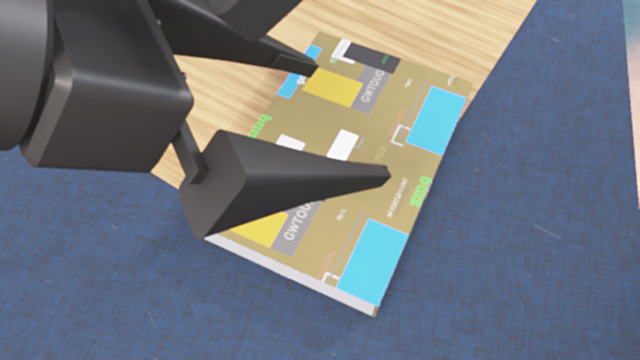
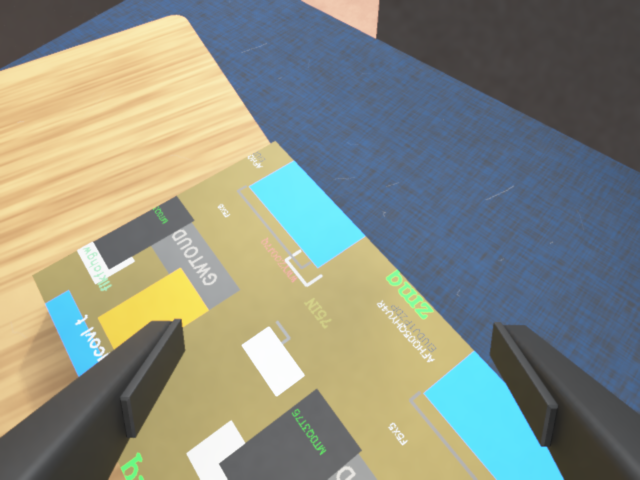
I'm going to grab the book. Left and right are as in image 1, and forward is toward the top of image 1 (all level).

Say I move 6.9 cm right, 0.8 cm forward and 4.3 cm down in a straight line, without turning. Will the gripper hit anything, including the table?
No.
